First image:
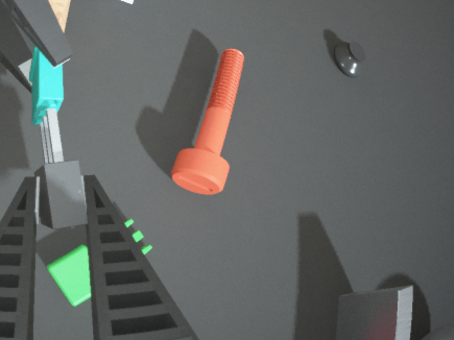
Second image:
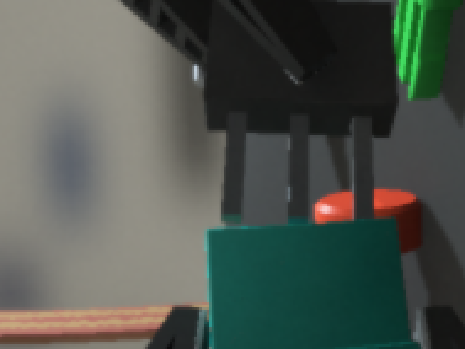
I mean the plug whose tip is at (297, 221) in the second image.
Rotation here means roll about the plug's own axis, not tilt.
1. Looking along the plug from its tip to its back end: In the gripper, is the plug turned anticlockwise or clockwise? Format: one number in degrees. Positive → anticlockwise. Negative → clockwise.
+10
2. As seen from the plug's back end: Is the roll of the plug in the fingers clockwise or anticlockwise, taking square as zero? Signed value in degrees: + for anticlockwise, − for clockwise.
-10
